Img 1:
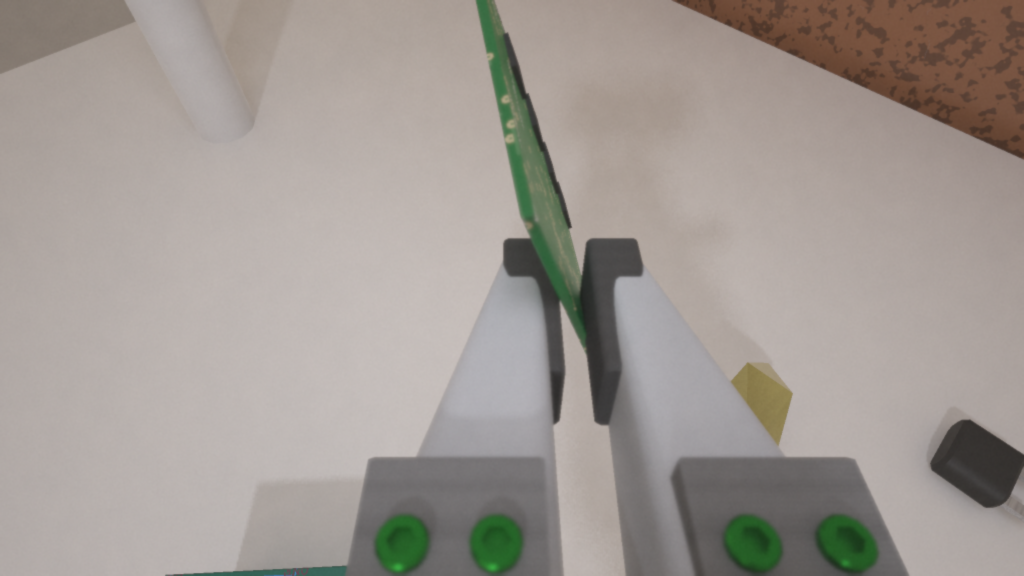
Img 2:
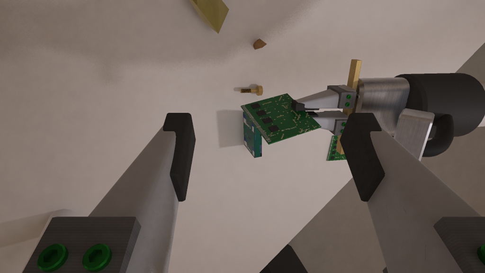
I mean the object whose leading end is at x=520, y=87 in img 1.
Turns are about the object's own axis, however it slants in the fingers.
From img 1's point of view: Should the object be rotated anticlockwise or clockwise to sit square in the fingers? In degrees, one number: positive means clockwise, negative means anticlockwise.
+16
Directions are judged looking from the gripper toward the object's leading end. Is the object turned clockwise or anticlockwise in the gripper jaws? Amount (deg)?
Anticlockwise, 16°
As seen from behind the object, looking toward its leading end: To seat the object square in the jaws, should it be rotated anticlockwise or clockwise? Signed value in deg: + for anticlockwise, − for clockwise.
-16
